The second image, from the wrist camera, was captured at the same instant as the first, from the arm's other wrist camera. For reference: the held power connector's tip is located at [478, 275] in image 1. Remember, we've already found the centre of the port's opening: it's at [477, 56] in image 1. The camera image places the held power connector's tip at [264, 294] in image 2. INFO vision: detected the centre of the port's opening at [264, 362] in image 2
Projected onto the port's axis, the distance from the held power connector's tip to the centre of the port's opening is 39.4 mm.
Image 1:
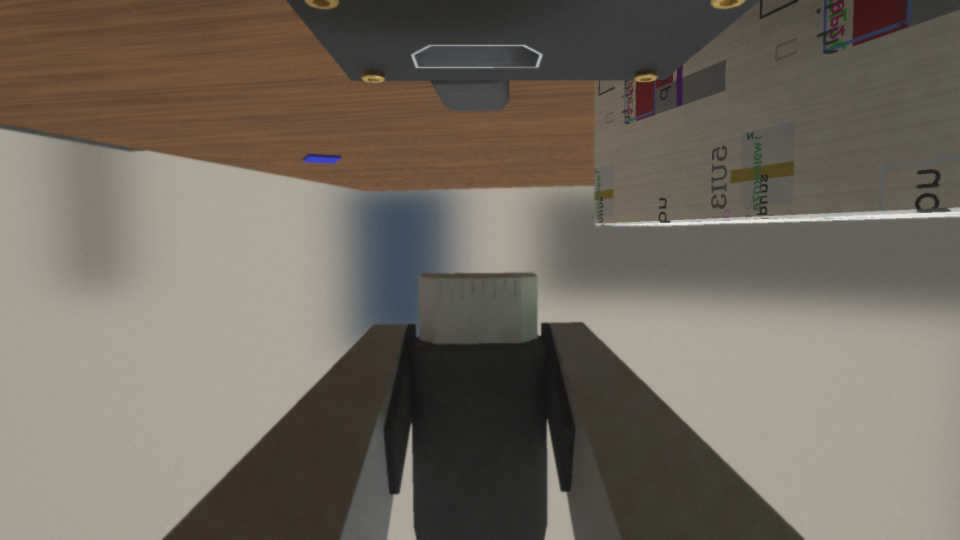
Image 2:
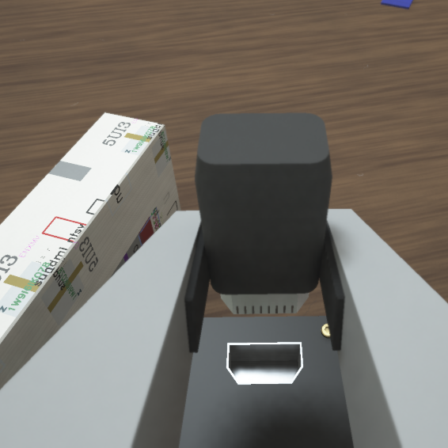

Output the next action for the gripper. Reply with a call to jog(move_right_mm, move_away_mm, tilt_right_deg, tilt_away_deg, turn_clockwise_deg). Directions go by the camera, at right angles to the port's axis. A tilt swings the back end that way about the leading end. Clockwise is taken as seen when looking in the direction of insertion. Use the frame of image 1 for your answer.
jog(0.1, 0.0, 0, 0, 0)
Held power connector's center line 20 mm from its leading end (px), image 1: [479, 382]
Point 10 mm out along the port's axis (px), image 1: [477, 113]
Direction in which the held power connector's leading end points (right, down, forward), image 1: [-0.01, -1.00, -0.06]
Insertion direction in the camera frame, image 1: [-0.01, -1.00, -0.05]
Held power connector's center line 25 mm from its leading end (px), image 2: [264, 230]
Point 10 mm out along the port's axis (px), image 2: [264, 347]
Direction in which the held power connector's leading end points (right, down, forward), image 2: [0.00, 0.73, 0.68]
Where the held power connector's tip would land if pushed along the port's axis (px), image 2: [265, 362]
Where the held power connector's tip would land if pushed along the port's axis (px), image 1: [476, 56]
